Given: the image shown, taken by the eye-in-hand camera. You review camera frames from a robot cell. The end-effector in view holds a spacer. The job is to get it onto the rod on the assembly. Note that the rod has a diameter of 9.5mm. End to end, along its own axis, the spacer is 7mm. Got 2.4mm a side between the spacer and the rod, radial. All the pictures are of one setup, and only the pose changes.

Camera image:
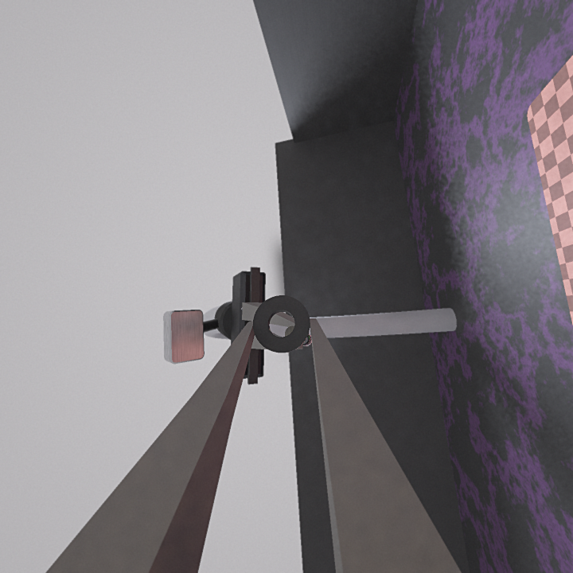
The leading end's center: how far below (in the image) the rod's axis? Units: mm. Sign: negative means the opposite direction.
-3.9

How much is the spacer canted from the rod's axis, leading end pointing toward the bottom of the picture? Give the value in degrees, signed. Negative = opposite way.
1
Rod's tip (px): (292, 333)
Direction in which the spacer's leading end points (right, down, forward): [0.07, 0.25, 0.97]

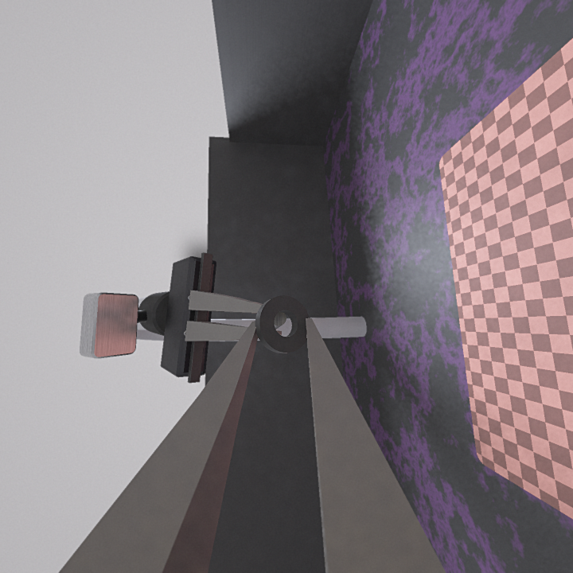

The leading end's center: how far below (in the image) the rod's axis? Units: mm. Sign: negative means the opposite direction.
4.9

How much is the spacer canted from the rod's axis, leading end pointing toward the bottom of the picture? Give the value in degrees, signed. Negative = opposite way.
1
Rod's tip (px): (278, 317)
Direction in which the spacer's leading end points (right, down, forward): [-0.47, 0.25, 0.85]

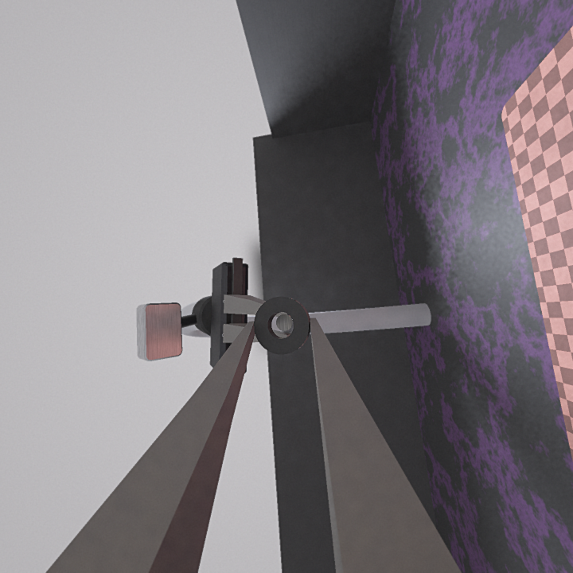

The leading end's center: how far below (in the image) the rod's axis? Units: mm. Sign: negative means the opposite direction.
1.7

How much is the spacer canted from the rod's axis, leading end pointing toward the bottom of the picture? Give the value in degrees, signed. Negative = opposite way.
-7
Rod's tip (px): (284, 322)
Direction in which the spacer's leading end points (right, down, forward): [0.26, 0.11, 0.96]

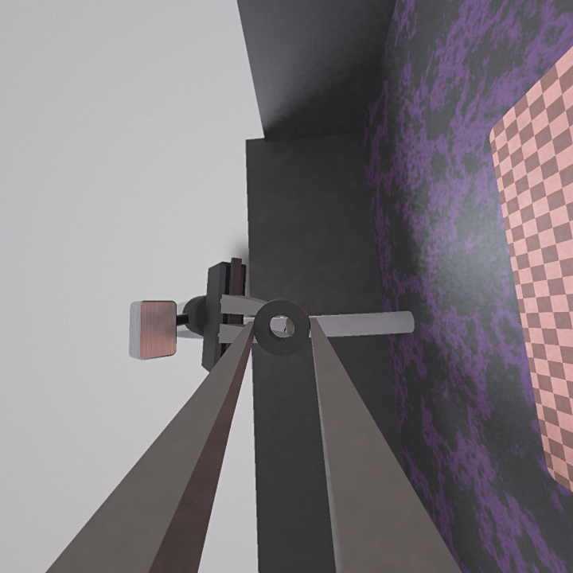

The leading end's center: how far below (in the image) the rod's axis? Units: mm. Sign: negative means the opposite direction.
1.9

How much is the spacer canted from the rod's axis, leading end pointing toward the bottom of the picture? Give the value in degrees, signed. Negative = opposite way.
-21
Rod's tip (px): (294, 322)
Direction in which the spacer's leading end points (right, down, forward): [0.13, -0.13, 0.98]

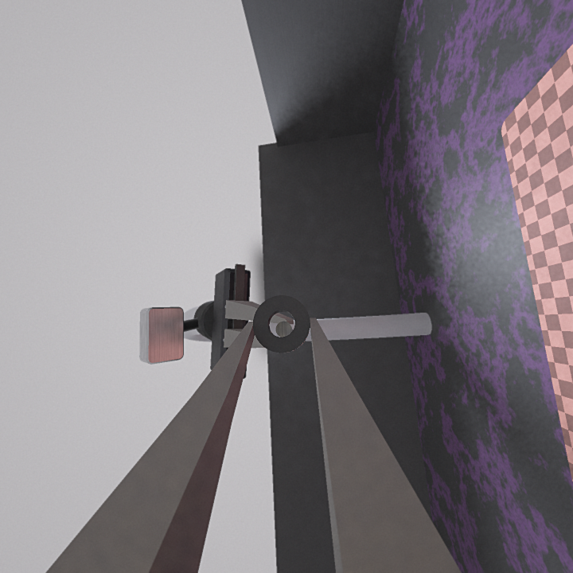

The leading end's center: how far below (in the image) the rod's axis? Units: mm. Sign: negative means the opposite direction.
-1.6

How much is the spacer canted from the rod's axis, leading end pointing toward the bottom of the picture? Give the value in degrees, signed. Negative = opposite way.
0
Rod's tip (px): (283, 329)
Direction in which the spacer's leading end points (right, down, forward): [0.07, 0.25, 0.97]

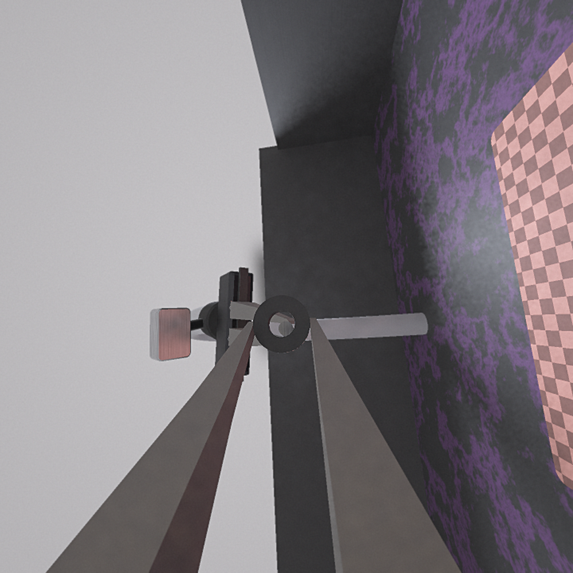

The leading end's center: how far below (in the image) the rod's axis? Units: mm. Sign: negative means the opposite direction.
0.7

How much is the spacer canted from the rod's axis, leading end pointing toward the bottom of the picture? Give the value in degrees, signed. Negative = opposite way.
0
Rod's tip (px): (285, 328)
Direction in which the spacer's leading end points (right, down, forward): [0.07, 0.25, 0.97]

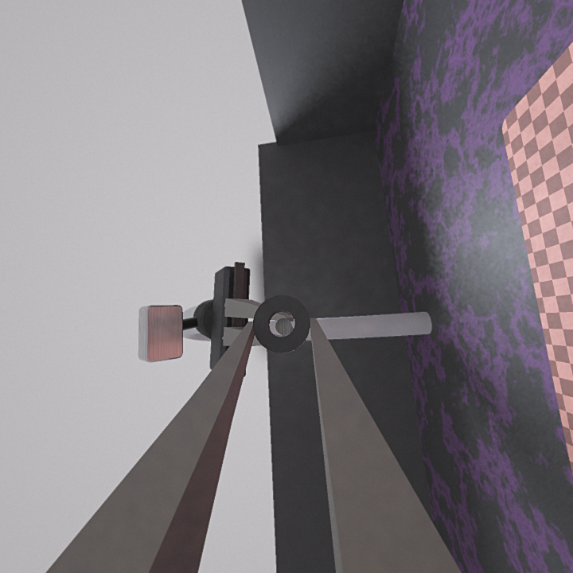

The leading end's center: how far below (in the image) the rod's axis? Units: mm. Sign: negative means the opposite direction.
0.0

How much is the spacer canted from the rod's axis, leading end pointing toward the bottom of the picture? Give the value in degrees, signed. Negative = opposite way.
0
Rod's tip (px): (283, 326)
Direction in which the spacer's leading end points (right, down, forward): [0.07, 0.25, 0.97]

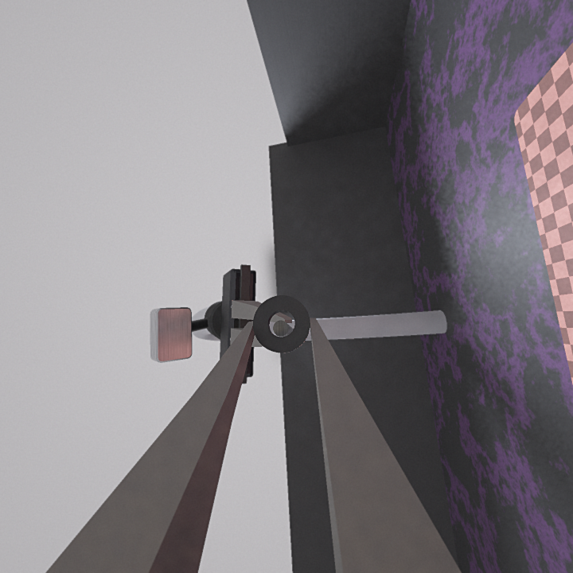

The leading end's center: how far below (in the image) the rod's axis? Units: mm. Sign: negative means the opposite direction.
-0.7

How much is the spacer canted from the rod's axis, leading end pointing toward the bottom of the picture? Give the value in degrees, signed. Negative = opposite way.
0
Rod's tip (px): (280, 328)
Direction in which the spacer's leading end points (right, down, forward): [0.07, 0.25, 0.97]
